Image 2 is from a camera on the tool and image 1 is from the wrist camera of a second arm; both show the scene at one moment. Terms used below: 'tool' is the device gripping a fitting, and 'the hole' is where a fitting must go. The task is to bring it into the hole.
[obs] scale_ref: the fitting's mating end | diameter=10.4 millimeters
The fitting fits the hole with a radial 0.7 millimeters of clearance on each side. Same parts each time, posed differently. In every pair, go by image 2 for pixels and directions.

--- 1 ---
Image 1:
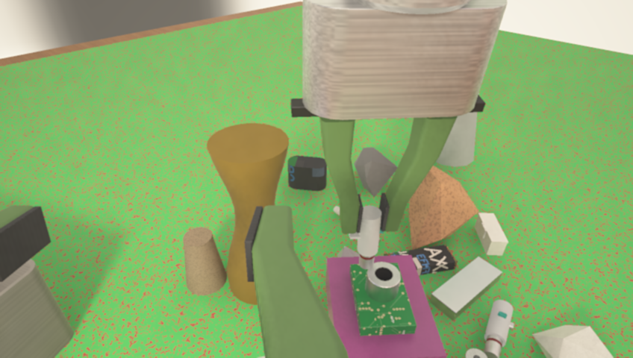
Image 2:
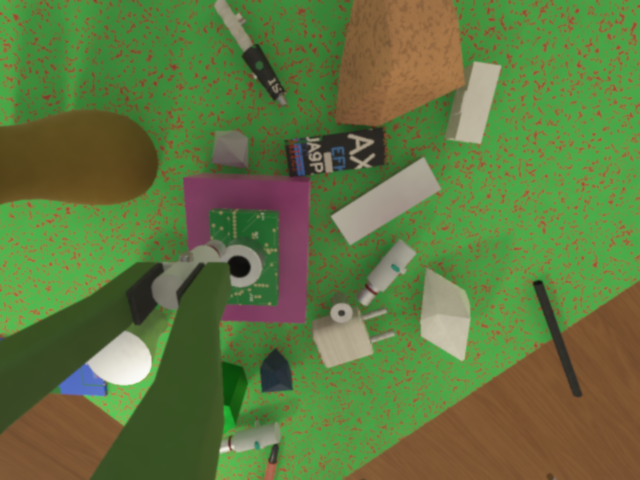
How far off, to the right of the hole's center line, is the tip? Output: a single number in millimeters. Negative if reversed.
-10.5

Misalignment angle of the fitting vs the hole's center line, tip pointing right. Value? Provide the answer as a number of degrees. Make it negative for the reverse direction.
2.2

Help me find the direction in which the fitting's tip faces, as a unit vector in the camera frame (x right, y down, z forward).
[0.04, -0.30, 0.95]

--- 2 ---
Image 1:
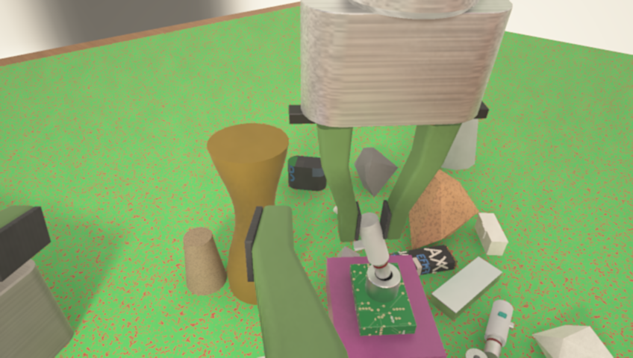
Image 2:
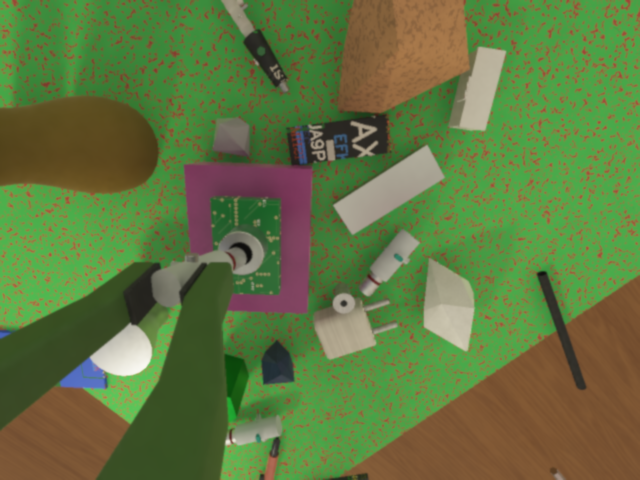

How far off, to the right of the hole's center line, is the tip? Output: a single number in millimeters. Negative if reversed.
-0.9

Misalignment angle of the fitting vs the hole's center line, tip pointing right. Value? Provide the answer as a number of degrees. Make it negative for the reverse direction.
17.9

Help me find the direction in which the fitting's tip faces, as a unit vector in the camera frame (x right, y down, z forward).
[0.31, -0.18, 0.93]

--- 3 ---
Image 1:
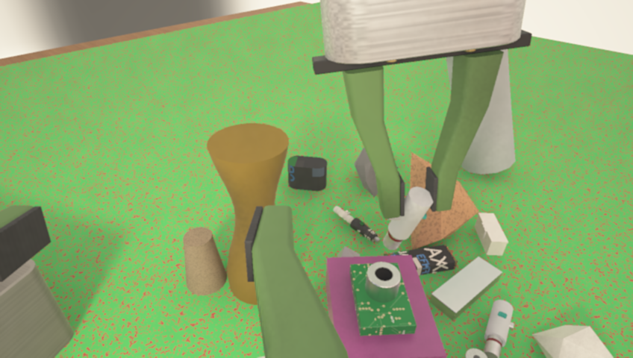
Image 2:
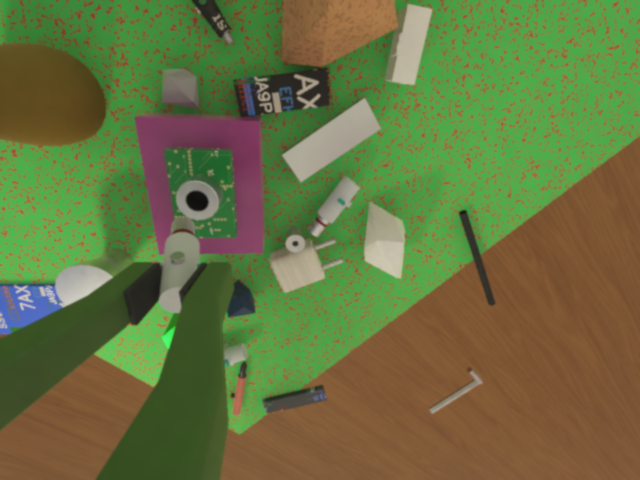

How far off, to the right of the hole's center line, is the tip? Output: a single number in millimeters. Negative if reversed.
0.1

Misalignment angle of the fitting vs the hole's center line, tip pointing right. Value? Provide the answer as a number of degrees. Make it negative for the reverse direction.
-10.3

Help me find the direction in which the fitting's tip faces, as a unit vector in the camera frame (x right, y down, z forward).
[-0.29, -0.61, 0.74]

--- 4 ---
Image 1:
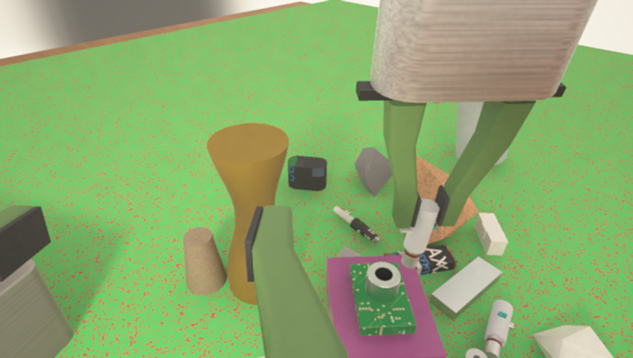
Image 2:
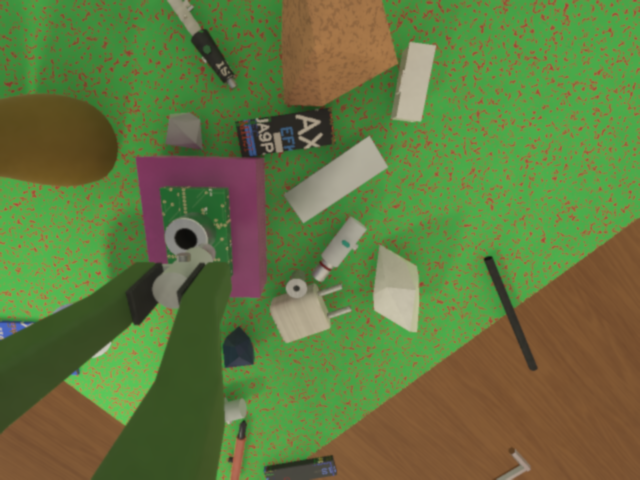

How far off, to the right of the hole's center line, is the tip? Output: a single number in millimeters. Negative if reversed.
14.7

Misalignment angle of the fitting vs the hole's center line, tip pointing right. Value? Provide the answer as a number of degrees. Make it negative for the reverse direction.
-5.7

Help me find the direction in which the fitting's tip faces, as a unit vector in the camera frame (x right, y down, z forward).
[-0.10, -0.25, 0.96]

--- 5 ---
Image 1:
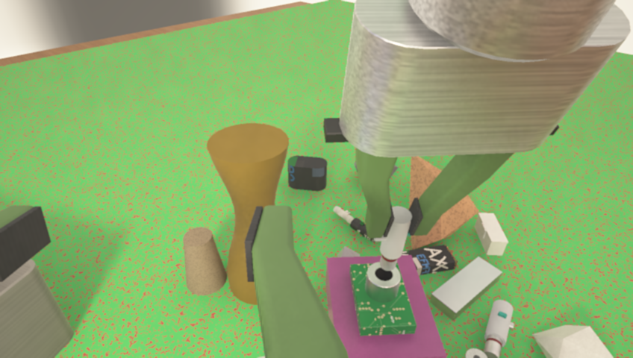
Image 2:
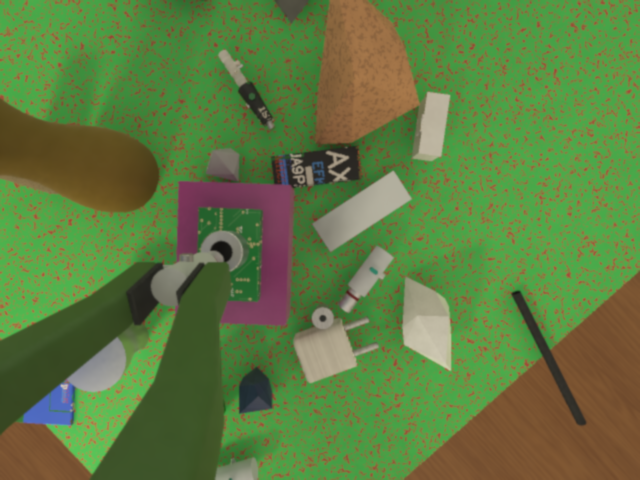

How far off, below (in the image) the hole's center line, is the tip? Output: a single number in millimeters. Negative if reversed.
3.5

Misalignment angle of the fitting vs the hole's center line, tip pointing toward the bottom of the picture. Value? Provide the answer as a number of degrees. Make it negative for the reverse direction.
-6.3

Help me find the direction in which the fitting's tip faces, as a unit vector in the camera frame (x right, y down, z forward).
[0.00, -0.14, 0.99]

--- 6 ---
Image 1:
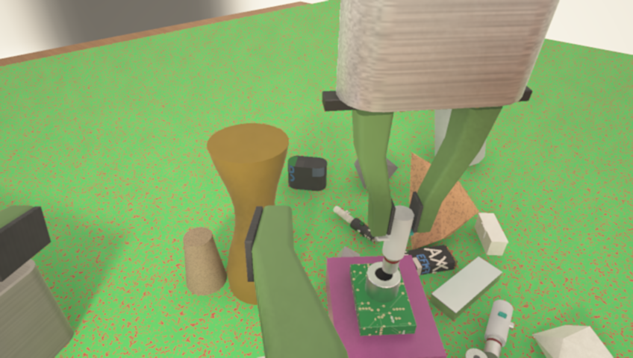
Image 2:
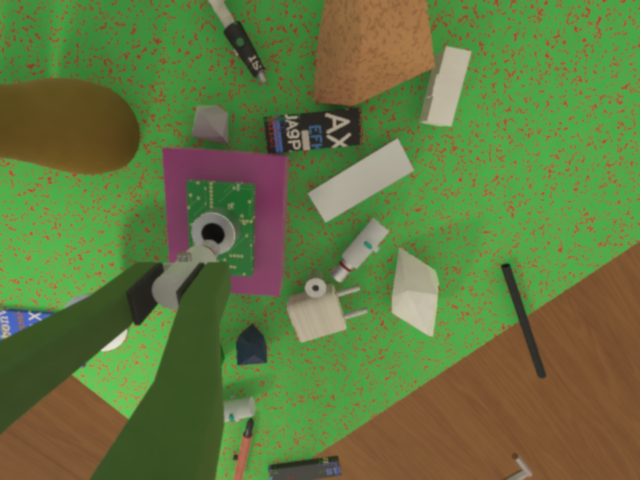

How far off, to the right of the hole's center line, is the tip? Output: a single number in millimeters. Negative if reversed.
1.2

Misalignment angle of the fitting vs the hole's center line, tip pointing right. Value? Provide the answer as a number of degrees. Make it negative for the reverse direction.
-1.8

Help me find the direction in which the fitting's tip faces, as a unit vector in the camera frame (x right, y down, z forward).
[-0.04, -0.29, 0.95]
